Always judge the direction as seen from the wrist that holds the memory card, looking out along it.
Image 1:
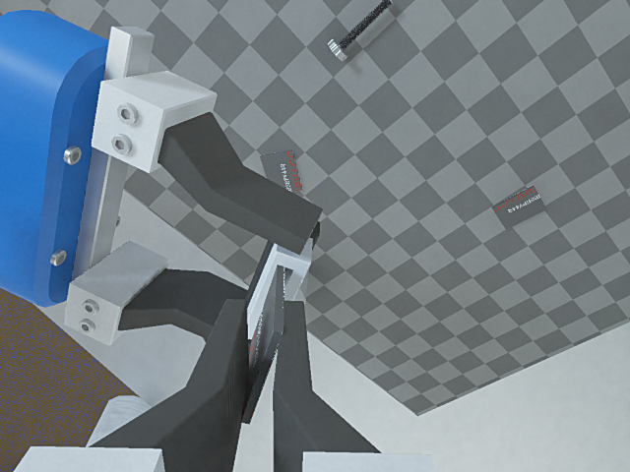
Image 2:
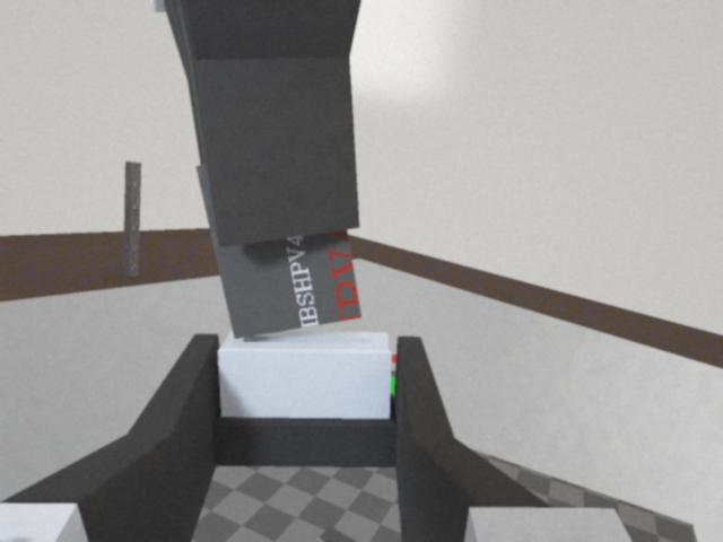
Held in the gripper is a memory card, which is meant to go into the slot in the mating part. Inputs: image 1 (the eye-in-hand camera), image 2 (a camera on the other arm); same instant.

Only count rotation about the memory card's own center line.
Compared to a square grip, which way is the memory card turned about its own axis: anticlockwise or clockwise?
Clockwise

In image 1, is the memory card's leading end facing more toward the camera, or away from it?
Away

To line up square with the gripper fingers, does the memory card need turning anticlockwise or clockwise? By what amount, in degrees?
Anticlockwise, 17°
